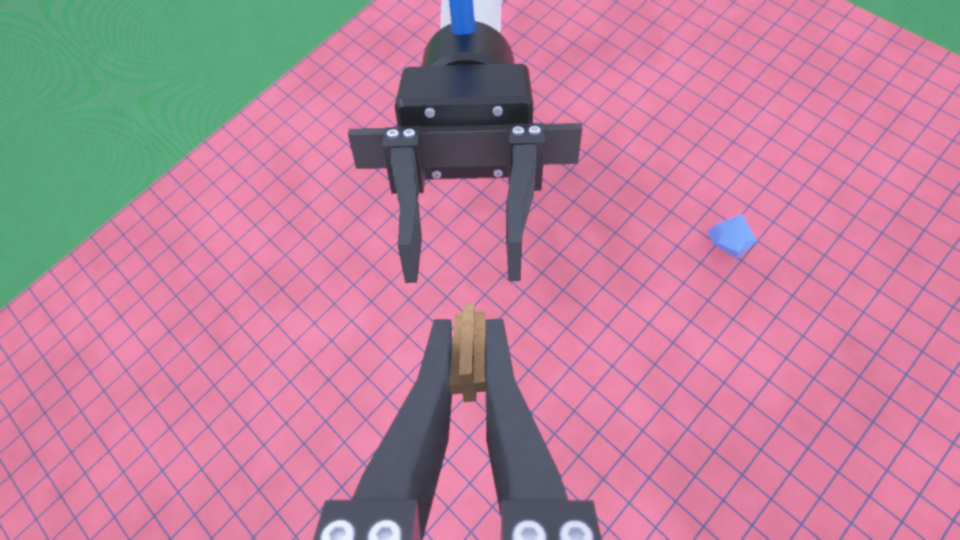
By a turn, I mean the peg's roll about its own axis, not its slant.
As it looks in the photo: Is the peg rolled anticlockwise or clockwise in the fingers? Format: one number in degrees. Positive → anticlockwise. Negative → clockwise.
7
